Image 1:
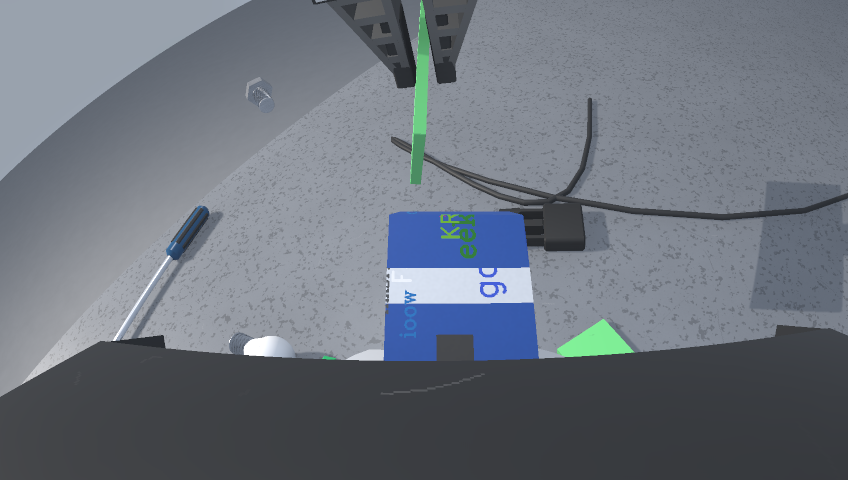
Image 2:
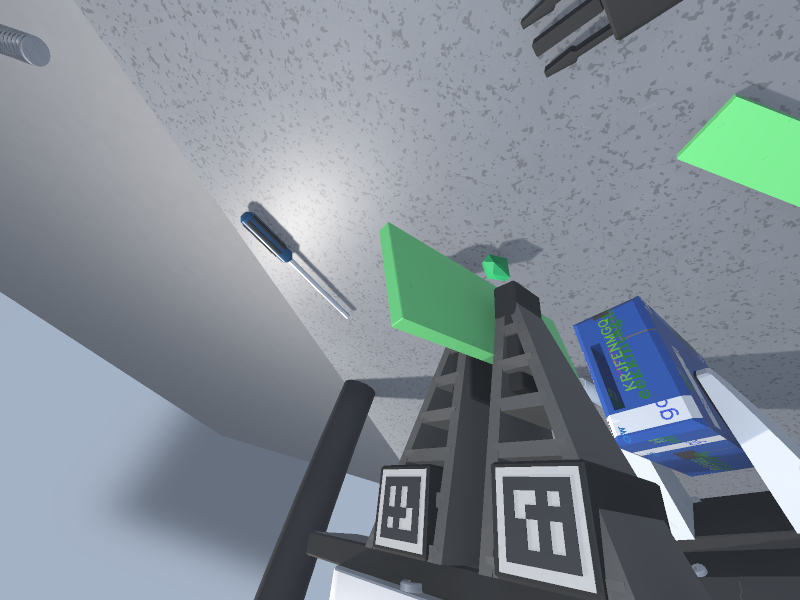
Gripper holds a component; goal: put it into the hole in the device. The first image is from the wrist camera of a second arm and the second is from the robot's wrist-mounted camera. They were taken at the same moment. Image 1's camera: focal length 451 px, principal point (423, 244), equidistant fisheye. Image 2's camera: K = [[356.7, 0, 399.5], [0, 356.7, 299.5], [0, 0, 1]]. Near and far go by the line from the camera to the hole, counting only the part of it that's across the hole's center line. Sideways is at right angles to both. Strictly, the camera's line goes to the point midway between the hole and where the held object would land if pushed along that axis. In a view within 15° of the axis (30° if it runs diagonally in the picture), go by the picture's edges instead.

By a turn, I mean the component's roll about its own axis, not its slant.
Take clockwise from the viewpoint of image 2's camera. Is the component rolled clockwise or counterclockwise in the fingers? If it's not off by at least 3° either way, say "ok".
Counterclockwise
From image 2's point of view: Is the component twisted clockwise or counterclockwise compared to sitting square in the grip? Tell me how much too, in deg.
12° counterclockwise
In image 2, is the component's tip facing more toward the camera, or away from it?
Away
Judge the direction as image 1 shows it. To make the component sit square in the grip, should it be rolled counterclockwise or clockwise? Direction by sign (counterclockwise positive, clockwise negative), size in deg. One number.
12
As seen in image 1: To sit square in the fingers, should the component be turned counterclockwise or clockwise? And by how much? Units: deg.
12° counterclockwise
